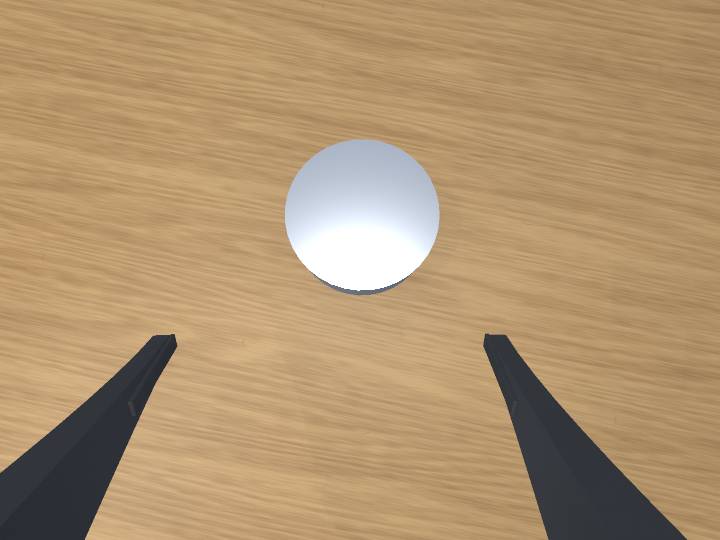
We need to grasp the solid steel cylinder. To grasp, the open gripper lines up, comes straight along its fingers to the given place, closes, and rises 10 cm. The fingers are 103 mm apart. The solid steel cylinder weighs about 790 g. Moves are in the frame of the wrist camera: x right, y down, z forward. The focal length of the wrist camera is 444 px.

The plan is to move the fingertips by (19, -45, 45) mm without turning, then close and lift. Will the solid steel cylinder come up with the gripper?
Yes.

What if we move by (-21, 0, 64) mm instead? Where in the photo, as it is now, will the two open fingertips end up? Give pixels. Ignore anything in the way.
(187, 318) and (402, 318)

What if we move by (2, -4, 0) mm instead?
(183, 327) and (490, 326)
